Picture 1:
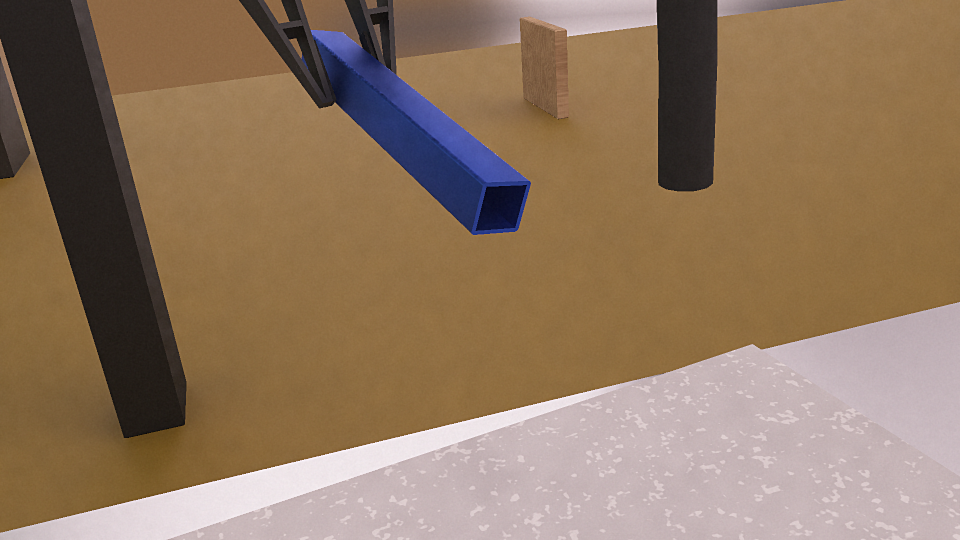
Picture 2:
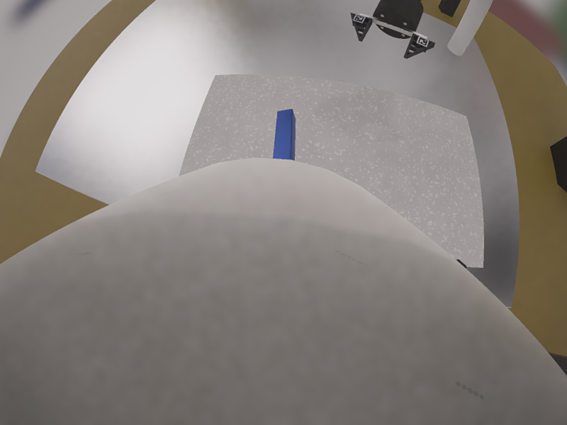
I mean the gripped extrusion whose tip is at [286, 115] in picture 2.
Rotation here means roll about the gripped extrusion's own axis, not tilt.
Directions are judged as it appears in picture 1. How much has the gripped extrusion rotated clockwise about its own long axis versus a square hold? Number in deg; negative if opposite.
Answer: 12
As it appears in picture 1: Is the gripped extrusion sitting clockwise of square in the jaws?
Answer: Yes
